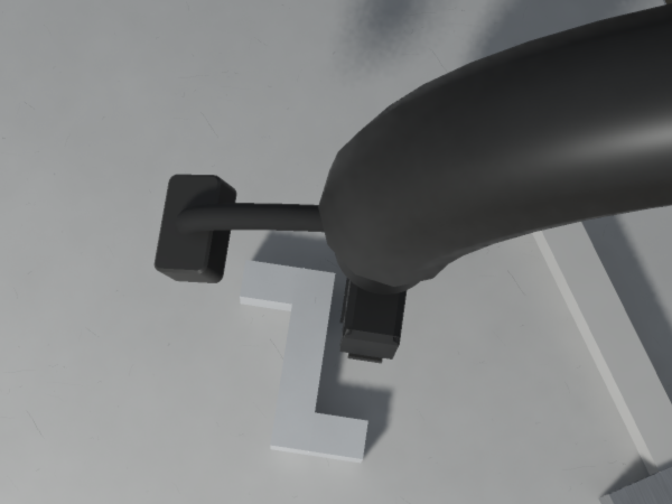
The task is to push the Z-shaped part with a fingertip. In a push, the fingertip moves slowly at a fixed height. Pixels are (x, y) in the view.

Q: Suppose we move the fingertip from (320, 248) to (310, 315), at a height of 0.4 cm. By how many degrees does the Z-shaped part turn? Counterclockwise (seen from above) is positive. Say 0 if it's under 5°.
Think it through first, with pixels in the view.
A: In the view, it goes mostly down.
The center of mass is at (302, 361).
The push's line passes through the center of mass.
Pushing down, through the center of mass, slides it with almost no turn.
Answer: 0
